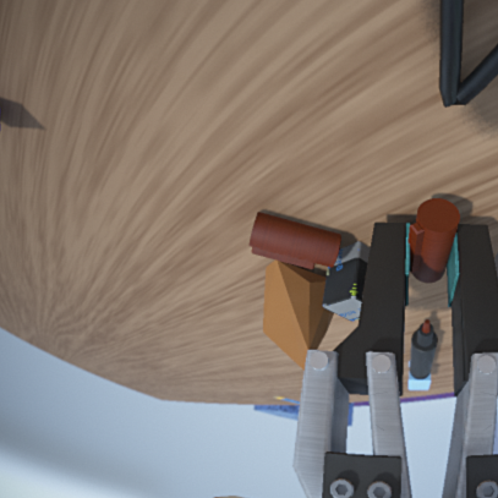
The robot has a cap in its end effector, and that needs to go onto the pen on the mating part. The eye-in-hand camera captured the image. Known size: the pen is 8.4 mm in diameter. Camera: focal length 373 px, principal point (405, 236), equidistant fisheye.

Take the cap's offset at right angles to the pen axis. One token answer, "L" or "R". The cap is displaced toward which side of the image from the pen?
L

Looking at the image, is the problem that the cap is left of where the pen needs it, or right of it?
It's left of it.

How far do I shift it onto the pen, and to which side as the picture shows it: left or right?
2.4 mm to the right

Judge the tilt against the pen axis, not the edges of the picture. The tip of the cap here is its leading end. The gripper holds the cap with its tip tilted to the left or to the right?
The tip is tilted to the left.

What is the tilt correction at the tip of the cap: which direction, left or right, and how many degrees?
Right, 3°

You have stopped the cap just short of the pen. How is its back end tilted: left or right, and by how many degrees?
Right, 3°

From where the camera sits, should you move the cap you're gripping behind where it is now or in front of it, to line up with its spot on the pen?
Behind

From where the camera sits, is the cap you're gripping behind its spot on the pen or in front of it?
In front

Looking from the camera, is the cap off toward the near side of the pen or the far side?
Near side
